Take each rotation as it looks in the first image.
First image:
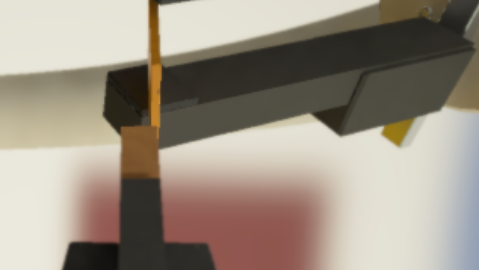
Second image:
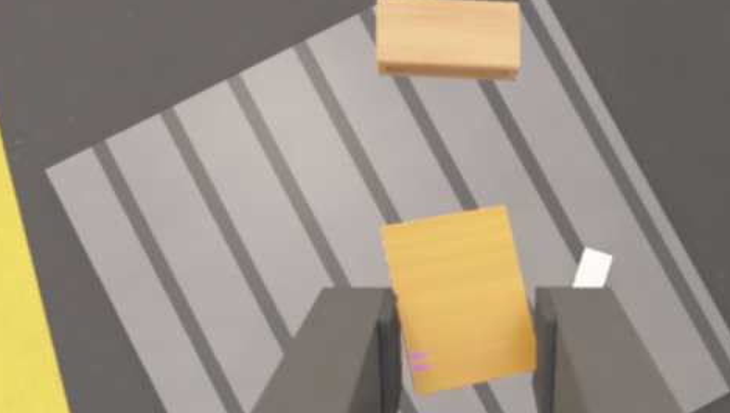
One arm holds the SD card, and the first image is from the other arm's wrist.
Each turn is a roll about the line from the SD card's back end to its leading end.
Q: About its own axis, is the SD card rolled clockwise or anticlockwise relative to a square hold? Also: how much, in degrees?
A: 8° anticlockwise
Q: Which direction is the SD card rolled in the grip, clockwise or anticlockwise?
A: anticlockwise
